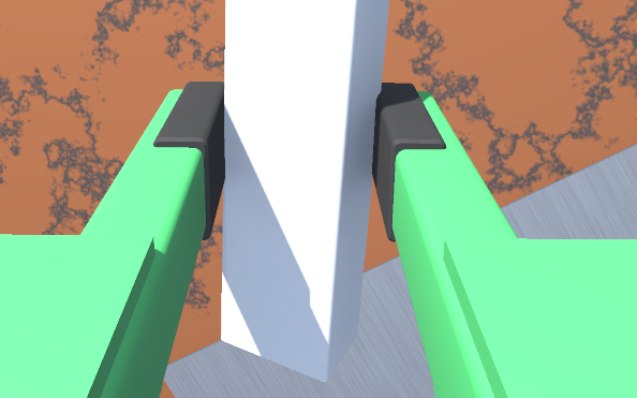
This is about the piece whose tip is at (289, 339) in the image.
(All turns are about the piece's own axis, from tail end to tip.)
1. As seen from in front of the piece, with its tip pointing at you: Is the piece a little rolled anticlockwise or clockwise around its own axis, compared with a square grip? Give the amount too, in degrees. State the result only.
Anticlockwise, 27°
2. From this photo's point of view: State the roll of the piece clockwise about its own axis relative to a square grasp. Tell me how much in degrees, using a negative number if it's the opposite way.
27
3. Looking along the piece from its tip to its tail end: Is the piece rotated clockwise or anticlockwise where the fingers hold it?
Anticlockwise
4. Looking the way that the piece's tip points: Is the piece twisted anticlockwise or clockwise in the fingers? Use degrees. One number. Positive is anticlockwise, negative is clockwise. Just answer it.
-27
